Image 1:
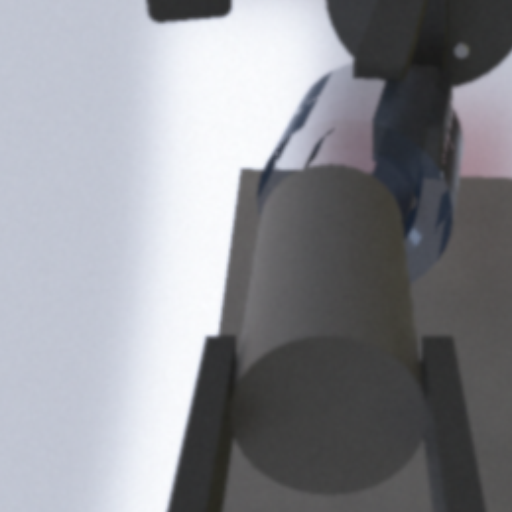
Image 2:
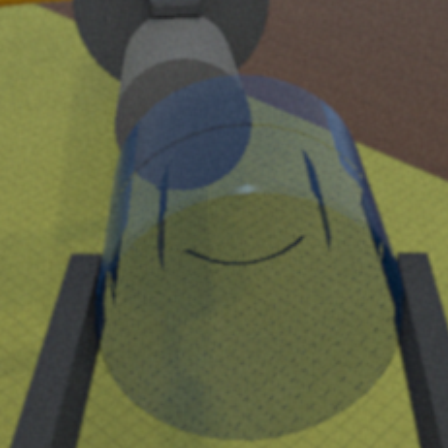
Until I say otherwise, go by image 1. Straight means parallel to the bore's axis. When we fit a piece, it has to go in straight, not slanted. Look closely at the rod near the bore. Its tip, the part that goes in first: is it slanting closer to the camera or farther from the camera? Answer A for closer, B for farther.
B
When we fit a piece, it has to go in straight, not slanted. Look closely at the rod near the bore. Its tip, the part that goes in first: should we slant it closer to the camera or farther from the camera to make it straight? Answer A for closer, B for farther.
A
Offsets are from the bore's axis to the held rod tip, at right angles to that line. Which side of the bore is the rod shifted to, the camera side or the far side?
The camera side, 8.7 mm.
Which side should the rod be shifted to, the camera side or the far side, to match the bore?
The far side, 8.7 mm.
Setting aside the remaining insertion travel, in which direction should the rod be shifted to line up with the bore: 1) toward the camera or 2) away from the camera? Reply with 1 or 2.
2
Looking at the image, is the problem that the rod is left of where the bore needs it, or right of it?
It's left of it.
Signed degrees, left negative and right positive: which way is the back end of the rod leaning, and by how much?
+9.6°
